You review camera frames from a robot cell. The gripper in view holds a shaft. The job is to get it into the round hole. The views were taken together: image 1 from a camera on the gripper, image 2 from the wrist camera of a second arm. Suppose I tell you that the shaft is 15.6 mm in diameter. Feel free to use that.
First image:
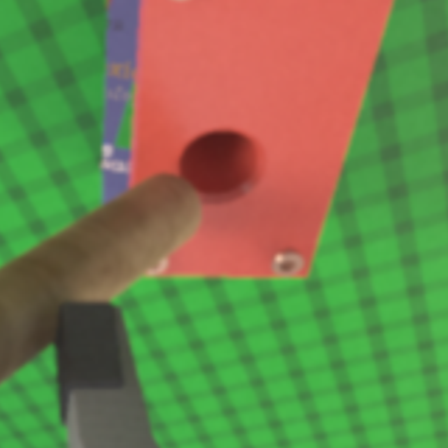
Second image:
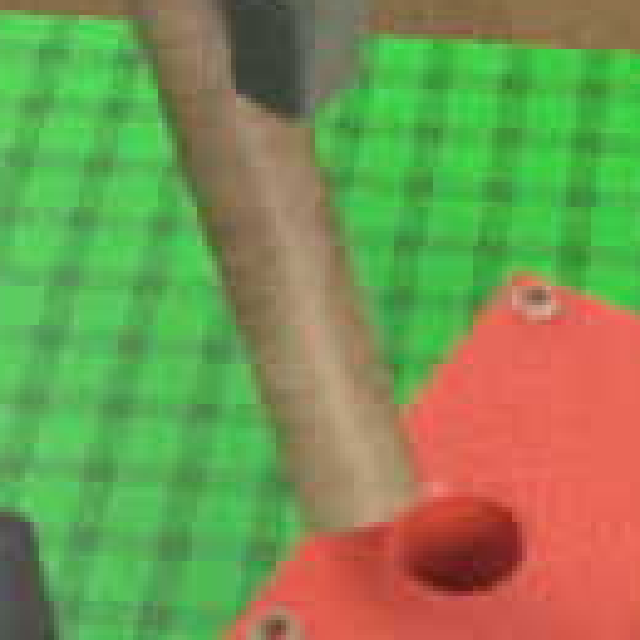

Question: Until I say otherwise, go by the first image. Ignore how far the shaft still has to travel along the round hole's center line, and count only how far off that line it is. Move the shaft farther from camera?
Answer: No
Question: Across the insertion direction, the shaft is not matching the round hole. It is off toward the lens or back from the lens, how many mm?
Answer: Back from the lens, 4.7 mm.
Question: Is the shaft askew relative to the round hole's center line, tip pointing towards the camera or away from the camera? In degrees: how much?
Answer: Away, 24°
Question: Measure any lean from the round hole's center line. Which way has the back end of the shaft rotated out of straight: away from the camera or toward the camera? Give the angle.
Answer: Toward the camera, 24°
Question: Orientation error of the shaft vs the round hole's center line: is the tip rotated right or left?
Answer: Right
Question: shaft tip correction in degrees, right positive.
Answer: -26
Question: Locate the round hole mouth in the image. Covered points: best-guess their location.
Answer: (218, 167)
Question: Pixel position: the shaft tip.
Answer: (166, 210)
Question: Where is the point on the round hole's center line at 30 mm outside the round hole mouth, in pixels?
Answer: (227, 272)
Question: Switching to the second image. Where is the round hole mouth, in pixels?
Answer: (461, 535)
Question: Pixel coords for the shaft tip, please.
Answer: (363, 509)
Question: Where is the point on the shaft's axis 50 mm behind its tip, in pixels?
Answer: (230, 99)
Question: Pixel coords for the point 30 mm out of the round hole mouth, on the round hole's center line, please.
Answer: (456, 361)
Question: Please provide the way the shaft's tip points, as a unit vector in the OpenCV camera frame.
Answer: [0.27, 0.87, 0.41]
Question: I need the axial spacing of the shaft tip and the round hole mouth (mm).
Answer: 5.6 mm
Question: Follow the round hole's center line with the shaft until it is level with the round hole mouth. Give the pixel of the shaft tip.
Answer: (366, 539)
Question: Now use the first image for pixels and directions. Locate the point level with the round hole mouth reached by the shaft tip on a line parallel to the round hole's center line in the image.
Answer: (166, 192)
